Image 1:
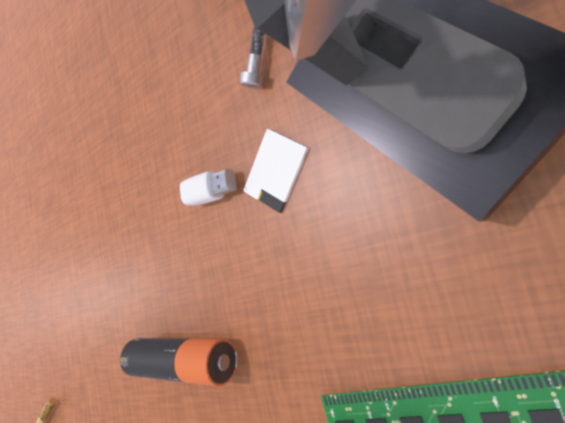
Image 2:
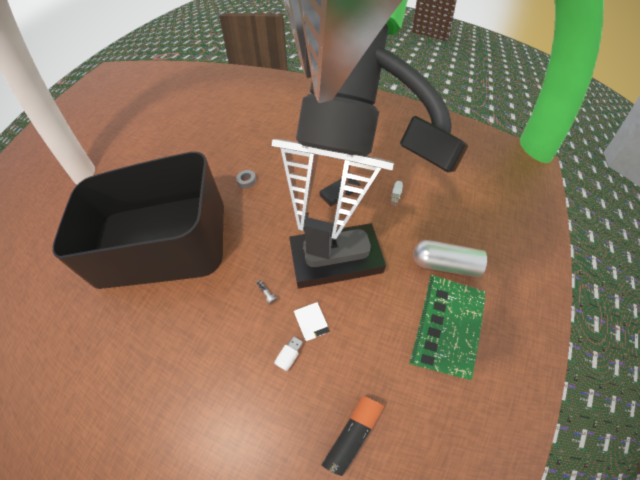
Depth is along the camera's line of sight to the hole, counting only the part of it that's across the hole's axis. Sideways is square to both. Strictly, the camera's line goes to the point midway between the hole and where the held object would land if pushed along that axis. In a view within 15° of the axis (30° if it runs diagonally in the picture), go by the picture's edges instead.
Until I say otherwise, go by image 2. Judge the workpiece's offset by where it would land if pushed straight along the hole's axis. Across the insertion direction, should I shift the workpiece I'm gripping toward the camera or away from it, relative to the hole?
I should shift it away from the camera.

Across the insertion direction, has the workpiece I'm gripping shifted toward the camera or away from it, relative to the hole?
It has shifted toward the camera.

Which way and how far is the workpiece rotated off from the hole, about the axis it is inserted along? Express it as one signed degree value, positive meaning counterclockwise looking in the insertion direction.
-28°

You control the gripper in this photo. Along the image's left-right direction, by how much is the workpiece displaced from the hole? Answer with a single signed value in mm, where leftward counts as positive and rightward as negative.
+7 mm

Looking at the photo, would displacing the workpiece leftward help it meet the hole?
No

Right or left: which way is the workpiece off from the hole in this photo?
It's off to the left.
